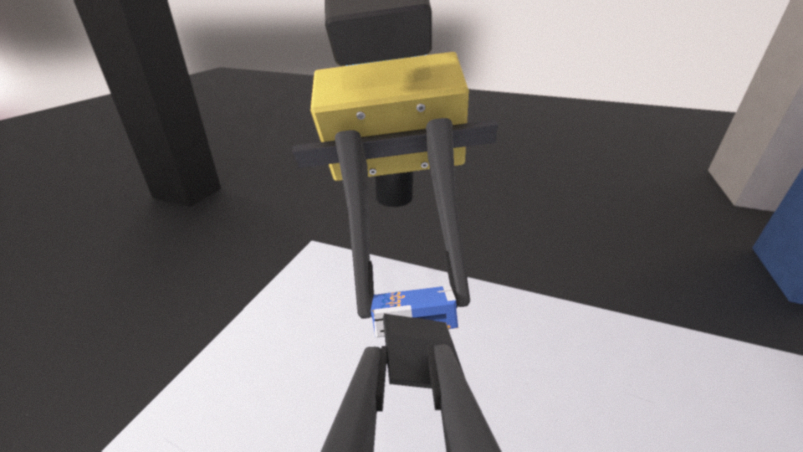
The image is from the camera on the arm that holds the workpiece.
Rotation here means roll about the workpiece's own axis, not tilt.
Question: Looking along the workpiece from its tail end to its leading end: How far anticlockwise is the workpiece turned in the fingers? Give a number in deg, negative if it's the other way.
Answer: -16

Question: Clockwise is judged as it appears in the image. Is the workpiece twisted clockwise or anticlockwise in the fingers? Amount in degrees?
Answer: Clockwise, 16°
